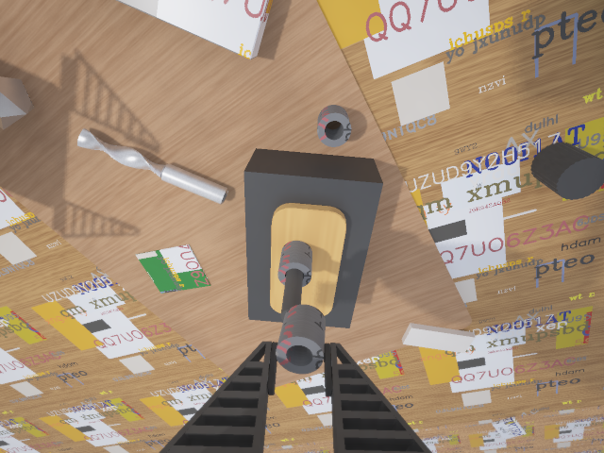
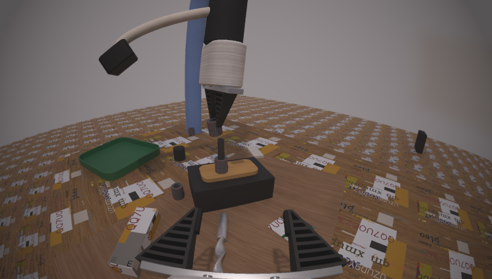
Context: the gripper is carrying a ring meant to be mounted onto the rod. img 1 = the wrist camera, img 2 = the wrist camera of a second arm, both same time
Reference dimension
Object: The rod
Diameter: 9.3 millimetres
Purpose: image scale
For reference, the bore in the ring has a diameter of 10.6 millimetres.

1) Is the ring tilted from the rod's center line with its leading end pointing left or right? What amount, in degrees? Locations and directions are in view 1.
right, 4°
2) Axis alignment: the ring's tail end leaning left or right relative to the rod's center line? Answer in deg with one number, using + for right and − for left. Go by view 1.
-4
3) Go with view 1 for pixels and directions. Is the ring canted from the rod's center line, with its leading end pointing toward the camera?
no
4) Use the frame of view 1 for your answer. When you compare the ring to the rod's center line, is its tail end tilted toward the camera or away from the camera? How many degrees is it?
toward, 11°
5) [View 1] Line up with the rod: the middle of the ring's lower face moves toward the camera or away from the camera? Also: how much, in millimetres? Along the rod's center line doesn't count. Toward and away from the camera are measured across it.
away, 5 mm
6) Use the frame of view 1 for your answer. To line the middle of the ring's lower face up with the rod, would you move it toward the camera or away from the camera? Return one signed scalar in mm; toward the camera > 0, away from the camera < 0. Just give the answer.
-5
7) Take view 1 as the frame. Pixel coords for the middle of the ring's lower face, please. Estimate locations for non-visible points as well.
x=304, y=321
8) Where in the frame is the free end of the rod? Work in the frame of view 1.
x=290, y=316
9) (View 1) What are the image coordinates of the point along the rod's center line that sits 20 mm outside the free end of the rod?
x=286, y=353
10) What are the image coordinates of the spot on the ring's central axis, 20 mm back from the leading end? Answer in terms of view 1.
x=299, y=354
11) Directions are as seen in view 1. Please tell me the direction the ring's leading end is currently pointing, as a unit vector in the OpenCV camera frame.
[0.11, -0.37, 0.92]
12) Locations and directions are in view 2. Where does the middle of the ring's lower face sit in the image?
x=216, y=133
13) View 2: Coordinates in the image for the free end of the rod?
x=220, y=139
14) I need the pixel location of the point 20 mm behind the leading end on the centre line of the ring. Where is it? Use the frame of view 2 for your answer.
x=213, y=120
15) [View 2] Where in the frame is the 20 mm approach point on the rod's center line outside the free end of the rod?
x=220, y=125
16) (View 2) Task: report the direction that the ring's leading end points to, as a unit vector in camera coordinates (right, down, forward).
[0.12, 0.87, 0.48]
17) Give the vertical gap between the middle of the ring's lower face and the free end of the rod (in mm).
6 mm
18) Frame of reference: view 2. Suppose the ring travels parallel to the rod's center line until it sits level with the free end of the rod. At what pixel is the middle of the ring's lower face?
x=216, y=138
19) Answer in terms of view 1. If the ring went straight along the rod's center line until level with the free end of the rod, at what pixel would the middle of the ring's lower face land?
x=305, y=310
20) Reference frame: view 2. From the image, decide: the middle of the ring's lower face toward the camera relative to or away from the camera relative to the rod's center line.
away
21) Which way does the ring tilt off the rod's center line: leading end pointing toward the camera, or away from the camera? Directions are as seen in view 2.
away
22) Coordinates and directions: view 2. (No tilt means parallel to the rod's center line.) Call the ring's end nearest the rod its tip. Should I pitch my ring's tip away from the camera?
No.
